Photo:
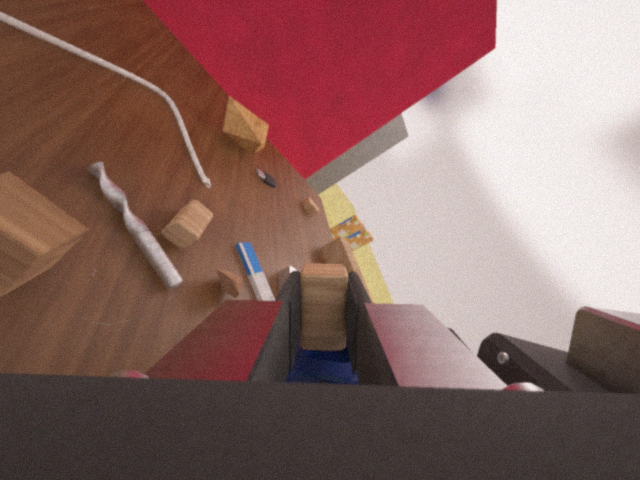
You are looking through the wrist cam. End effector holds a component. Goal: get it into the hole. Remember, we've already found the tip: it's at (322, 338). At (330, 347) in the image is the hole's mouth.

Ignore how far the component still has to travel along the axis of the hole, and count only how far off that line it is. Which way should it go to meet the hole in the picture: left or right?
Right
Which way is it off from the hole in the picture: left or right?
Left
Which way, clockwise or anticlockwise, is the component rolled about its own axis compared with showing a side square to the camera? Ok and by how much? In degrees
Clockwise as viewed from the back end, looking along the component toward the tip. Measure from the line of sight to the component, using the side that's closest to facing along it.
0°
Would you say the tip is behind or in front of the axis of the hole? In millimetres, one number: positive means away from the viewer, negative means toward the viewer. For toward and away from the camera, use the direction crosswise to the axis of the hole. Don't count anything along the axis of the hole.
0.5
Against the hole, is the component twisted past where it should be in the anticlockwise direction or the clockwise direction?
anticlockwise
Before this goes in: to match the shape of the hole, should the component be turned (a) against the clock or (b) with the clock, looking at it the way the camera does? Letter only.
b
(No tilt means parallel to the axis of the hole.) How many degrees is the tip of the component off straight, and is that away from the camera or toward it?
4°, away from the camera
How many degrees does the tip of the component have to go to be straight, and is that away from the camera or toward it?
4°, toward the camera
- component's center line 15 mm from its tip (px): (323, 302)
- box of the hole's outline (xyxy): [303, 333, 354, 364]
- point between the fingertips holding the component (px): (323, 294)
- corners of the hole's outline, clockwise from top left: (313, 333), (354, 338), (352, 364), (303, 357)
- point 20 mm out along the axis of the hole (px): (332, 298)
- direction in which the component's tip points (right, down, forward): [-0.02, 0.99, 0.13]
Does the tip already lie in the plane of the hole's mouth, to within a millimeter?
no
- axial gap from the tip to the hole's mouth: 3.4 mm
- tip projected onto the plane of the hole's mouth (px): (322, 346)
